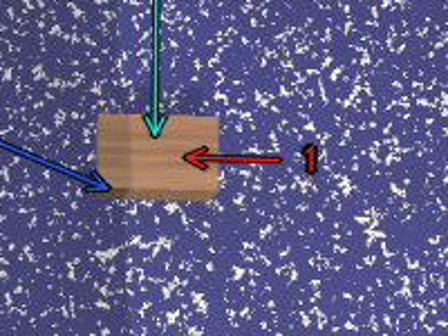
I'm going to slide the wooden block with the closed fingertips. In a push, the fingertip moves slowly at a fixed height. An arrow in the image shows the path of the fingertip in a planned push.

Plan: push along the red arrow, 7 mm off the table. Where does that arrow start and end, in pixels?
From (279, 160) to (187, 157)

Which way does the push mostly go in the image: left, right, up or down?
left

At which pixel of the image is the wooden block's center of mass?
(154, 158)

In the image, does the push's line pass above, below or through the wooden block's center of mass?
Through it

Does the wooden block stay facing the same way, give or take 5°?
Yes.
